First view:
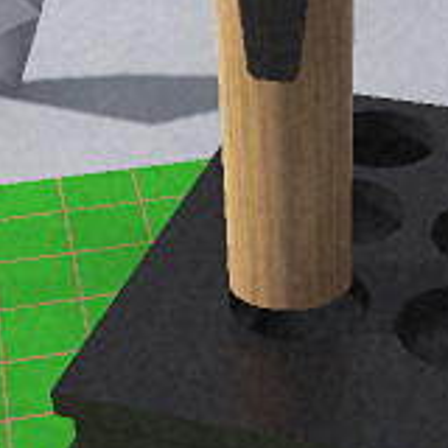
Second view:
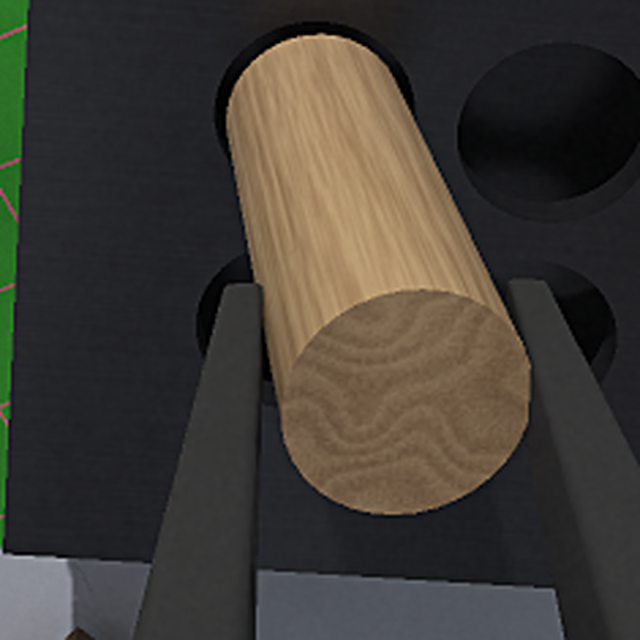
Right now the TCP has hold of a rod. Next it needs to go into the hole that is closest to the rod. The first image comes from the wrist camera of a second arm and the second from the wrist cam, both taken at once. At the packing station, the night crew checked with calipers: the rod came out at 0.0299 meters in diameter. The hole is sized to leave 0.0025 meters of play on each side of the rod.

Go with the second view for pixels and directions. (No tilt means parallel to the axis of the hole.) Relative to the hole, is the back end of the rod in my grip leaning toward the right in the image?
Yes
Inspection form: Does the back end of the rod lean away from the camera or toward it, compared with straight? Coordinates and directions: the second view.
The back end leans 2° toward the camera.
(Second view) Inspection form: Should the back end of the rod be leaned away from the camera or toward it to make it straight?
The back end should be leaned 2° away from the camera.
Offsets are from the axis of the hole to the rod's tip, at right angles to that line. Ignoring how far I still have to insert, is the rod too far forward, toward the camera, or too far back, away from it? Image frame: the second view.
It's too far forward.
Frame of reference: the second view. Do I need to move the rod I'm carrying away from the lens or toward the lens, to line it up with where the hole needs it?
I need to move it away from the lens.
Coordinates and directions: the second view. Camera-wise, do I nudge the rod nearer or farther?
farther
